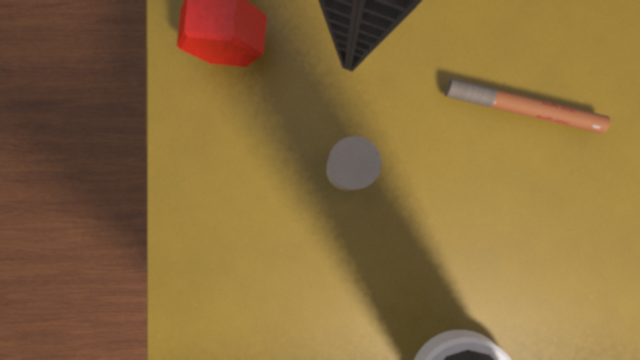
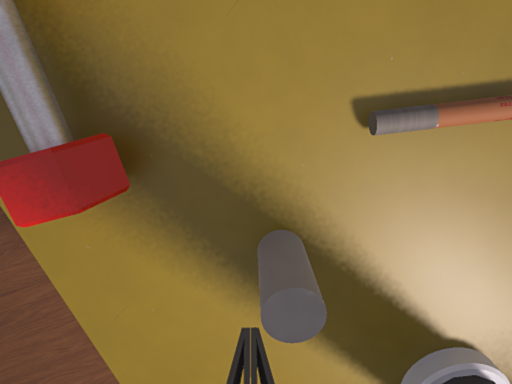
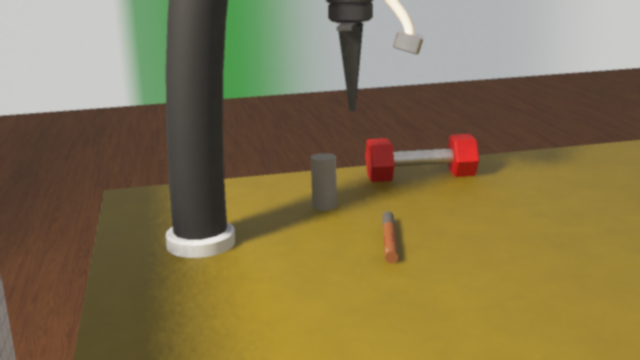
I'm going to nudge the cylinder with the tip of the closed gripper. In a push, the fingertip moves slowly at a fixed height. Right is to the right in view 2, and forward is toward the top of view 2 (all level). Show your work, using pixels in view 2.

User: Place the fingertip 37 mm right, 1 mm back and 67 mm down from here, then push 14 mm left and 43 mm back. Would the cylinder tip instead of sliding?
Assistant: Center of mass: (286, 278)
Path: (319, 246) to (290, 315)
The push is 72 mm up, and the edge of the base is 18 mm past the center of mass.
Tipping takes table friction over about 0.2, and most tables have more.
Answer: Yes
